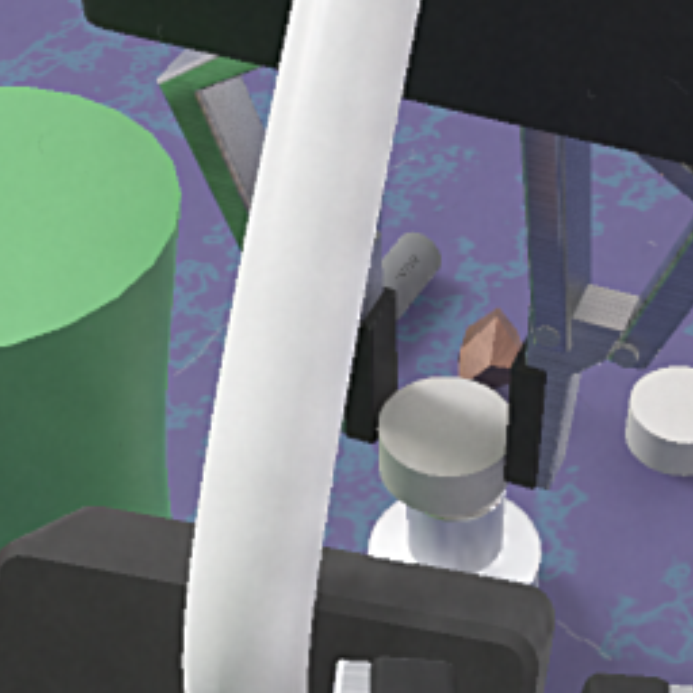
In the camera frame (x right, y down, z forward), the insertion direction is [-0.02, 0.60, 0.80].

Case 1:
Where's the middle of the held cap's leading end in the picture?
(445, 466)

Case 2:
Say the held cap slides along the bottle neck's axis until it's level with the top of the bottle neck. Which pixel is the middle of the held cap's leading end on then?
(445, 499)

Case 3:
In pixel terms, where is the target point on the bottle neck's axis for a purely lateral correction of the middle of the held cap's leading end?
(456, 449)

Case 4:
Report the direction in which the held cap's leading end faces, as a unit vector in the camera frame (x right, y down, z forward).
[-0.04, 0.59, 0.81]

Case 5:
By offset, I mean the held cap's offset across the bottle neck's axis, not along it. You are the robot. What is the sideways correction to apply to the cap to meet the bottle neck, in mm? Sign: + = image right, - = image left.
+2.2 mm

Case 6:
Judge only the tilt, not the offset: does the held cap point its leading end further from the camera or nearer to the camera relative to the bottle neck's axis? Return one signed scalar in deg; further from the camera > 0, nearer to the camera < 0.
1

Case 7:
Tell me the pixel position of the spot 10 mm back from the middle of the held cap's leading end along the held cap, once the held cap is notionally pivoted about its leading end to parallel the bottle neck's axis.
(445, 433)

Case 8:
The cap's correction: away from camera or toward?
Away from the camera.

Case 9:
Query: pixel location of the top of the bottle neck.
(455, 482)
